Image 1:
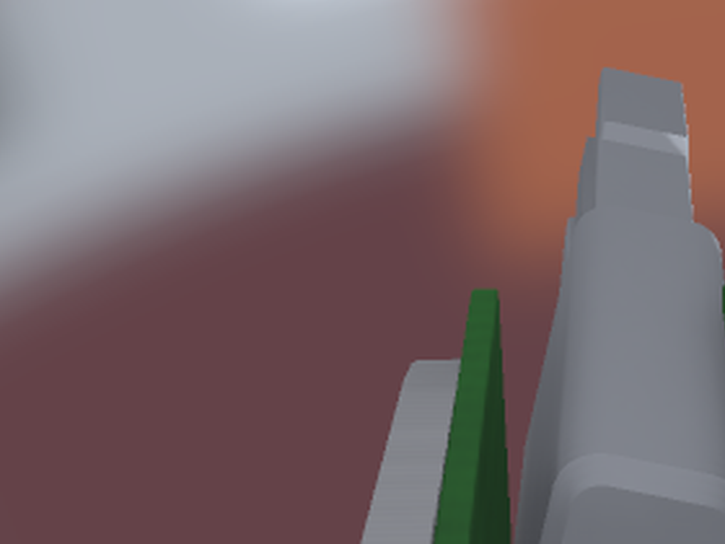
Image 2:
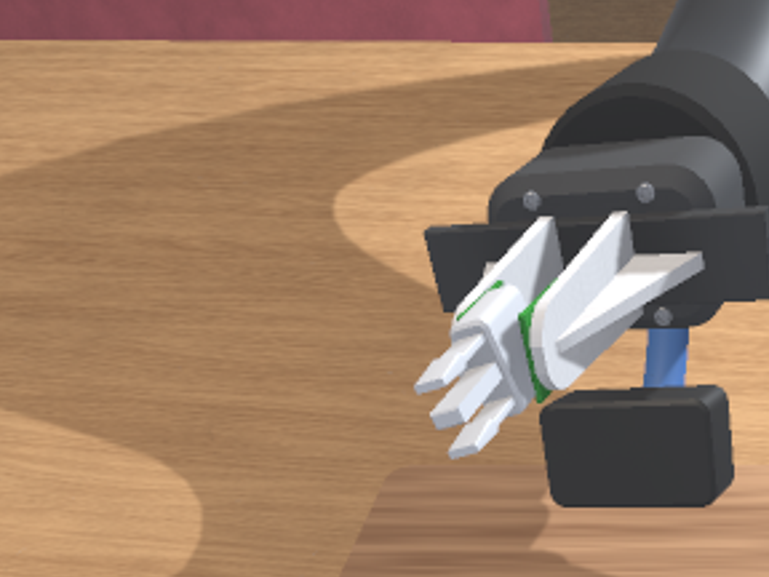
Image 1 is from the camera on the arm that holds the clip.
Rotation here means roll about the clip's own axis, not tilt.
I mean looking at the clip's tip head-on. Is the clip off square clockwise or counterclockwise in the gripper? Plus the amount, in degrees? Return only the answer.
13 deg counterclockwise
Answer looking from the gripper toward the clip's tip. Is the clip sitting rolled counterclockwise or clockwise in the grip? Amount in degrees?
13 deg clockwise
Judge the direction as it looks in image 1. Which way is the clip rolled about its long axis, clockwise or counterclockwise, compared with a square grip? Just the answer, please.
Clockwise
